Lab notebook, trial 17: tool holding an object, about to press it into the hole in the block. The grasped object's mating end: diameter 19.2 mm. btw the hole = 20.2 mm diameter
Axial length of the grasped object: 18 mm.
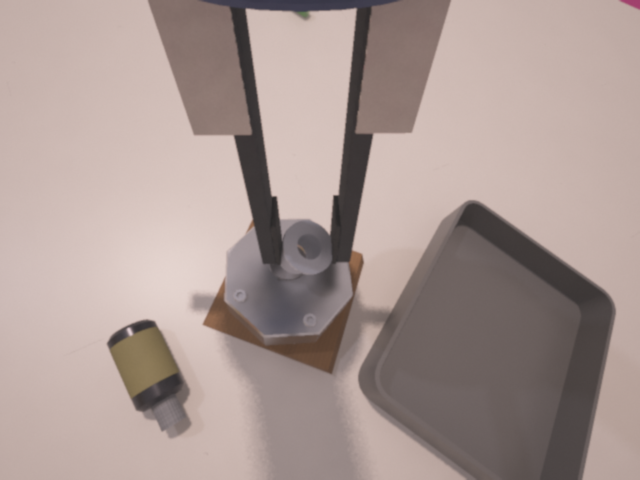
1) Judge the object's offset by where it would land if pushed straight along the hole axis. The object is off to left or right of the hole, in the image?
Right

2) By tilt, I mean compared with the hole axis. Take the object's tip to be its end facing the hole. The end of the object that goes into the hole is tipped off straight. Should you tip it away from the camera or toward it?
toward

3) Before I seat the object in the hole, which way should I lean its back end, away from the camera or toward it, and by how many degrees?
Away from the camera, by 7 degrees.

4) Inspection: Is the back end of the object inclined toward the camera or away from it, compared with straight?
The back end is inclined 7° toward the camera.

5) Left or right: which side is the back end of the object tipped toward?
Right

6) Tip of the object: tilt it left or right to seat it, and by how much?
Right by 20°

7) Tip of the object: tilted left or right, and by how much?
Left by 20°
